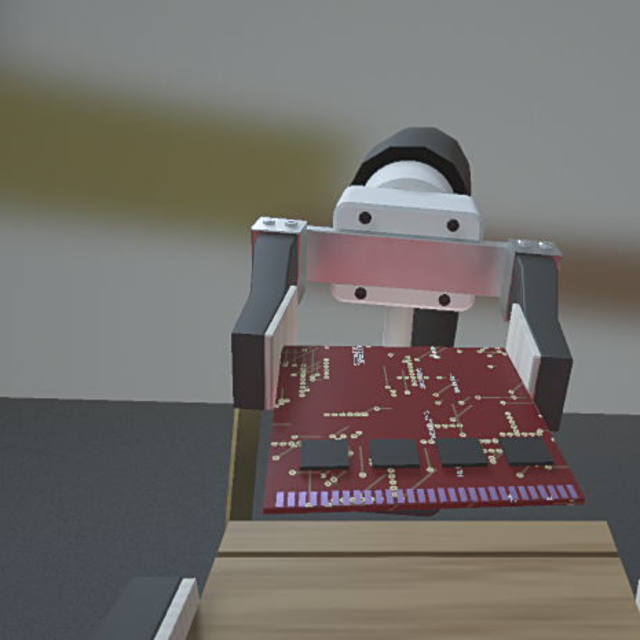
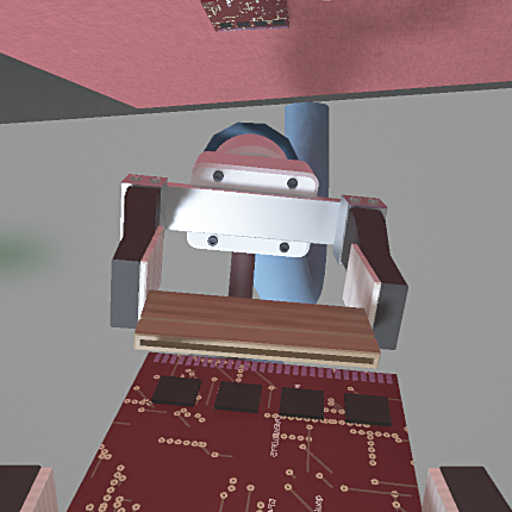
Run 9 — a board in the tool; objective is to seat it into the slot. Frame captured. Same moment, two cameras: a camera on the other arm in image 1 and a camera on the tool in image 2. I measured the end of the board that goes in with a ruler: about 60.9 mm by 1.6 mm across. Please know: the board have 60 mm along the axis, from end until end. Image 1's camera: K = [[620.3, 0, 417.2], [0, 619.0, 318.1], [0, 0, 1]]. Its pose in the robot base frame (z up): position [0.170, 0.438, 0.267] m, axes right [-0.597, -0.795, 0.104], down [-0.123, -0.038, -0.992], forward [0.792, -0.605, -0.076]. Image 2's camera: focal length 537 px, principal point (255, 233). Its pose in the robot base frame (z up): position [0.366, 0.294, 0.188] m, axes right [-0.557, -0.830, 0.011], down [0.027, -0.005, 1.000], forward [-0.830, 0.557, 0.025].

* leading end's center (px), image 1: (430, 506)
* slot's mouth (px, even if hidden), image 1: (417, 530)
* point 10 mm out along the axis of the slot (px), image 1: (417, 490)
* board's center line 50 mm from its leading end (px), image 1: (400, 368)
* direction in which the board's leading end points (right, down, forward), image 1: [0.14, 0.44, -0.89]
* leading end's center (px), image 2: (269, 364)
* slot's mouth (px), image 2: (258, 351)
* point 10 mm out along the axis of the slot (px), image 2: (259, 376)
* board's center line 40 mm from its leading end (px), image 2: (247, 502)
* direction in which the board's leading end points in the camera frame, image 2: [0.12, -0.38, 0.91]
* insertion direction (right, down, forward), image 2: [-0.01, -0.40, 0.92]
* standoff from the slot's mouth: 0.0080 m
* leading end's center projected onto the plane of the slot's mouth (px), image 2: (268, 345)
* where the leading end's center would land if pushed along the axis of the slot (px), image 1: (431, 539)

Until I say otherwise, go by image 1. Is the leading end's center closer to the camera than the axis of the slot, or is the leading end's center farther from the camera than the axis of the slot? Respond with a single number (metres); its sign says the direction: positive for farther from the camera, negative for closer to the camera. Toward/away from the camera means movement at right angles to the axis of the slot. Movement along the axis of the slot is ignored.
+0.0022

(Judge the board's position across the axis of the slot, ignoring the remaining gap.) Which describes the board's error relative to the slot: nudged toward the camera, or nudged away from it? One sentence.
It's nudged away from the camera.

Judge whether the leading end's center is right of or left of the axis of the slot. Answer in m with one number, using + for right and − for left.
+0.0024

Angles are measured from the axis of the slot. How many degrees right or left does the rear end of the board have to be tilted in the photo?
8° right.

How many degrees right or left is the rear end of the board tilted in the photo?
8° left.

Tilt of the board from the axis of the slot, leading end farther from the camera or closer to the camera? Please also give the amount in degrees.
0°

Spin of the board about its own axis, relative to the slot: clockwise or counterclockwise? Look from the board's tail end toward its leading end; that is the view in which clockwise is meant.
counterclockwise

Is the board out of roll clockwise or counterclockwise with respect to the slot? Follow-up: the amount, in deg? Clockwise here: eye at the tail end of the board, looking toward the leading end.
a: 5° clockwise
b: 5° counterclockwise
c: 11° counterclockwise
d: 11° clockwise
b

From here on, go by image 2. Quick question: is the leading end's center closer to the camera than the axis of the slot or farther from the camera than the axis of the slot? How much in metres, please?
closer, 0.0018 m

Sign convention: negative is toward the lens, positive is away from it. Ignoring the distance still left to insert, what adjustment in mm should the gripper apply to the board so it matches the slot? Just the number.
1.8
